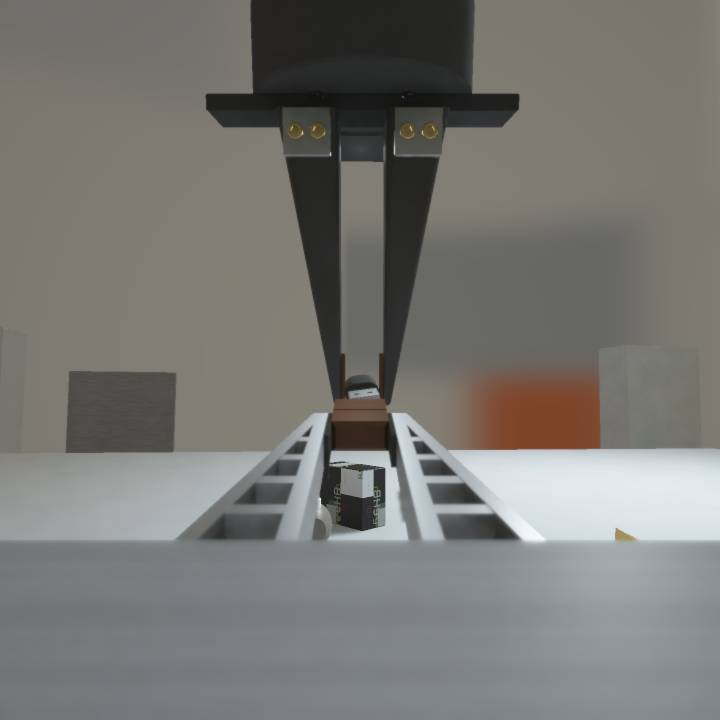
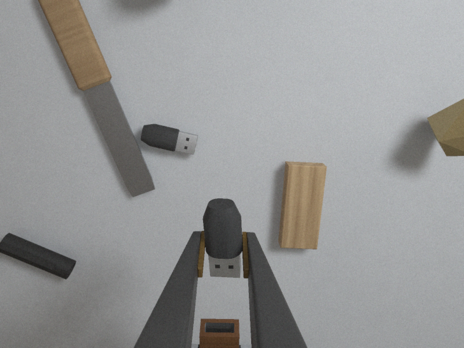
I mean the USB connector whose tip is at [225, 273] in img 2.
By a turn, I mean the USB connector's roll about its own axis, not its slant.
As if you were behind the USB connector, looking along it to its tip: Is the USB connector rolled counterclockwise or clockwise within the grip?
Clockwise

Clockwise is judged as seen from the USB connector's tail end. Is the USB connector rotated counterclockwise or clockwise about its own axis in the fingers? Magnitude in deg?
Clockwise, 7 degrees
